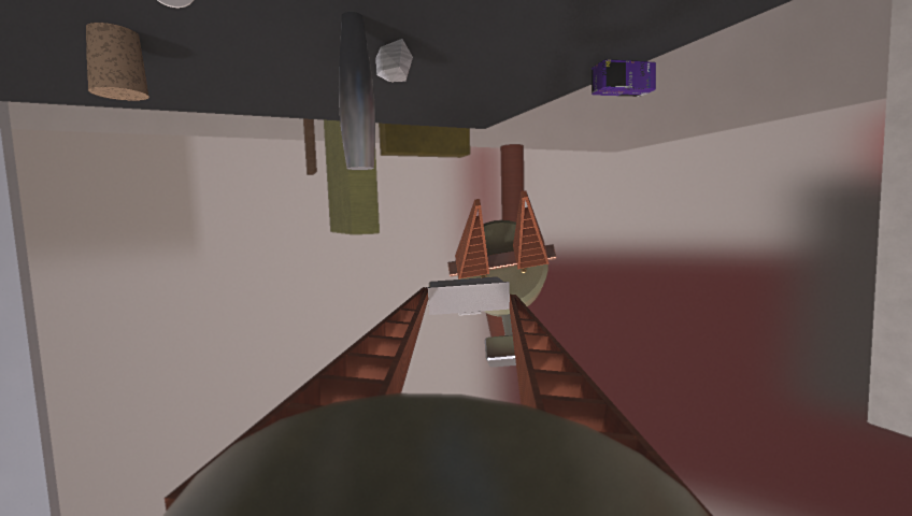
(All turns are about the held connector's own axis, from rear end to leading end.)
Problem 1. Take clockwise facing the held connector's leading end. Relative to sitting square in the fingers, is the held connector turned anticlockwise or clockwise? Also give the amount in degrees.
clockwise, 8°
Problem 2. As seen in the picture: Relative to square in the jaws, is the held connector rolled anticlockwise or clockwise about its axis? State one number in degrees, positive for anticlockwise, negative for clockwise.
8
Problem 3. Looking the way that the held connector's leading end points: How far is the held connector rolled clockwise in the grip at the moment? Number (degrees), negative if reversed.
-8
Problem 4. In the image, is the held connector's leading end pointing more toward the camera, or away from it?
away
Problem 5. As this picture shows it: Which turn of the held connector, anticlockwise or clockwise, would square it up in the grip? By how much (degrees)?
clockwise, 8°
